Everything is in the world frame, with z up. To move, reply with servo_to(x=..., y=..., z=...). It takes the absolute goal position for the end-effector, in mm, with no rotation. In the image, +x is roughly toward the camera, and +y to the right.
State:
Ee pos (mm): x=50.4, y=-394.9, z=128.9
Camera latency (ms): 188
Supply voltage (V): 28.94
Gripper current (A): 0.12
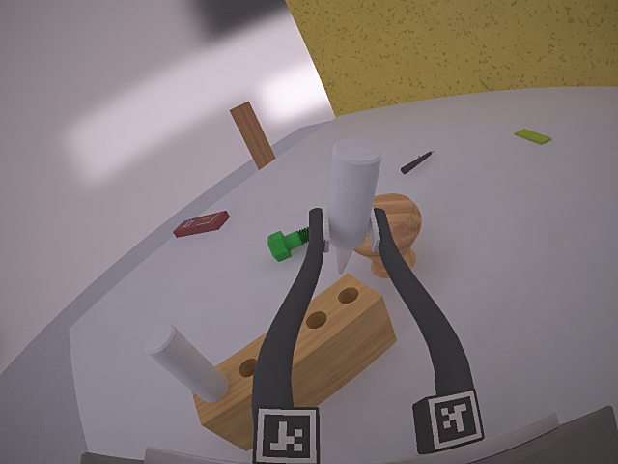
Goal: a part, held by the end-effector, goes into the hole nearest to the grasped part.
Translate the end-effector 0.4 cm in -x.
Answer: servo_to(x=46.4, y=-394.9, z=128.9)
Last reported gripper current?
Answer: 0.12 A
